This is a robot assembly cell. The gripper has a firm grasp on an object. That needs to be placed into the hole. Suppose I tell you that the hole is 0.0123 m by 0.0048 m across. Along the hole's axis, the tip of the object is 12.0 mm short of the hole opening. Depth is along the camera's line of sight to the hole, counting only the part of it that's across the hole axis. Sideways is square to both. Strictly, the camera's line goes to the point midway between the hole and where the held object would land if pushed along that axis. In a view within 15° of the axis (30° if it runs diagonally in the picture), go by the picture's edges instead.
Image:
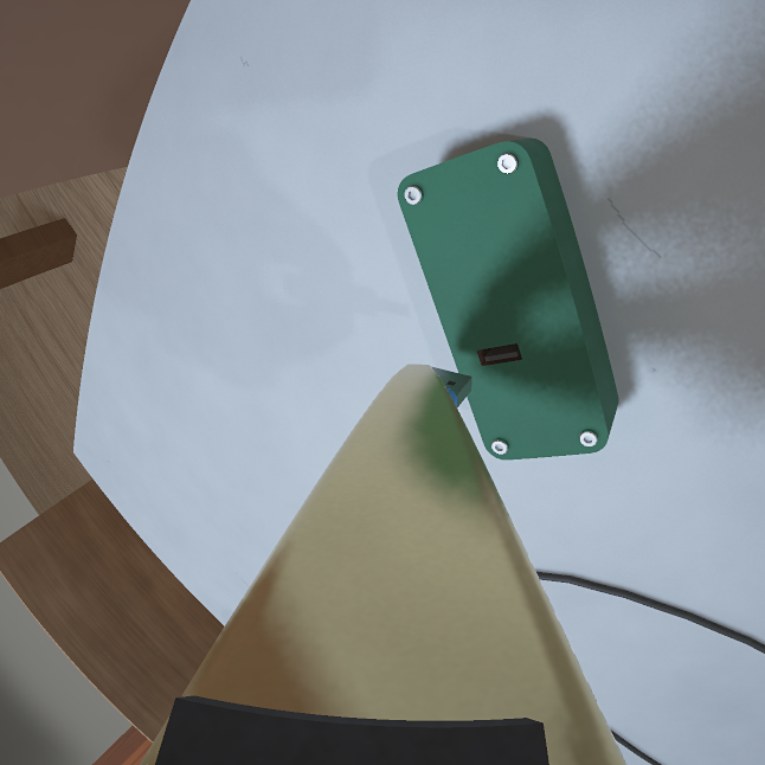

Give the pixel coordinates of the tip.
(450, 378)
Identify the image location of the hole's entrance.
(499, 355)
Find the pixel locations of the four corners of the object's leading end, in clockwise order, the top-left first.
(429, 365), (472, 376), (471, 391), (429, 380)
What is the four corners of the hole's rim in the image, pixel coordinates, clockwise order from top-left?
(476, 350), (517, 343), (522, 359), (481, 366)
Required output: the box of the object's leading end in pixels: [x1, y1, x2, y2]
[429, 365, 472, 391]
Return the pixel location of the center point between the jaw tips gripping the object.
(417, 407)
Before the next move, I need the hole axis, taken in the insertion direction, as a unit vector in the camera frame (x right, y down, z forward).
[0.41, -0.35, 0.84]
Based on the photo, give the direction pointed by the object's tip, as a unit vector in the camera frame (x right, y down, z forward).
[0.42, -0.36, 0.83]
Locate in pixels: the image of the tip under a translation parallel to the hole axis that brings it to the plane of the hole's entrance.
(468, 359)
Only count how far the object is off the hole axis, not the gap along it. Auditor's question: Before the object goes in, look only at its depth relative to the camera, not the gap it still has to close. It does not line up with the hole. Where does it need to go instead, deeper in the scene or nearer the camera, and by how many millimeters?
Nearer the camera, 8 mm
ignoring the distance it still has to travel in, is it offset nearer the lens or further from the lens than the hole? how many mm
further from the lens, 8 mm
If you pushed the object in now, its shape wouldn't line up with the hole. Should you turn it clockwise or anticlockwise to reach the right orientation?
Turn it anticlockwise.
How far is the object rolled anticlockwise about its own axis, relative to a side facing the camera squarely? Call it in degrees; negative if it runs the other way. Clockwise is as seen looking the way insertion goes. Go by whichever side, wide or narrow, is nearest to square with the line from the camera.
33.6
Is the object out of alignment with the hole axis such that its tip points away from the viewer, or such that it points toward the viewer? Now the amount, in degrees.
Toward, 0.8 degrees
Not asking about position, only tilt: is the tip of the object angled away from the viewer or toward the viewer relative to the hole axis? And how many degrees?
Toward, 0.8 degrees
